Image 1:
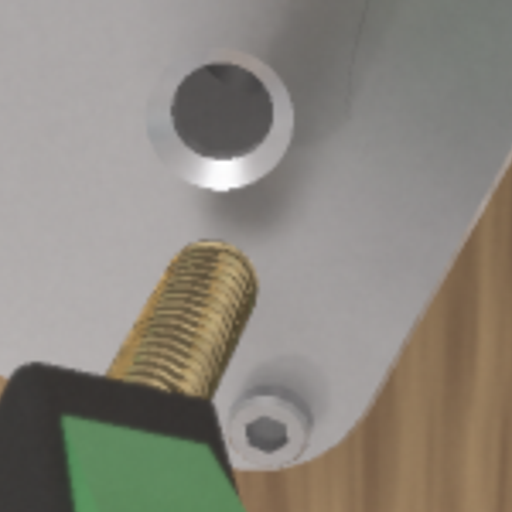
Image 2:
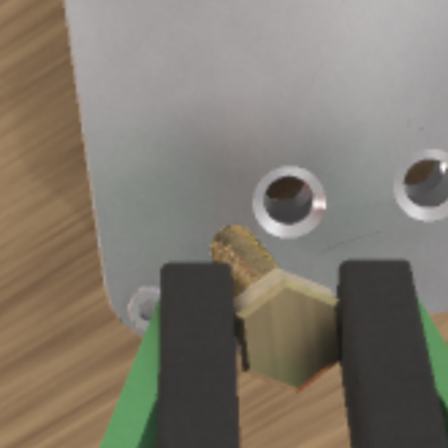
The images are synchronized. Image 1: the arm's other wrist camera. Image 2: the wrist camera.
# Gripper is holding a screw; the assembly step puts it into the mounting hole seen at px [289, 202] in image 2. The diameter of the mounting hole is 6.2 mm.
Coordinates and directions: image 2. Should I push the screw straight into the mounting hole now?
No. Tilt the screw's back end 5 degrees left and 3 degrees down in the image, pivoting on its tip. Move the screw 6.8 mm right and 4.5 mm up in the image. Then push it straight in.
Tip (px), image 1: [212, 283]
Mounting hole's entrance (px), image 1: [218, 120]
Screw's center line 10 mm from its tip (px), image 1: [176, 353]
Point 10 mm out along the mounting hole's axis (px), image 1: [182, 196]
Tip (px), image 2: [234, 248]
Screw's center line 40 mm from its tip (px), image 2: [289, 333]
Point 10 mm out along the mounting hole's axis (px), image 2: [295, 220]
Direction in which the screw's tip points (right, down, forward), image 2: [-0.09, -0.15, 0.98]
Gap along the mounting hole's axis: 5.2 mm
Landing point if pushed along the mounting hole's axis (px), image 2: [233, 237]
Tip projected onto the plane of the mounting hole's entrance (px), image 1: [228, 242]
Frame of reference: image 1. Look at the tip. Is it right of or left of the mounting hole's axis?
Right
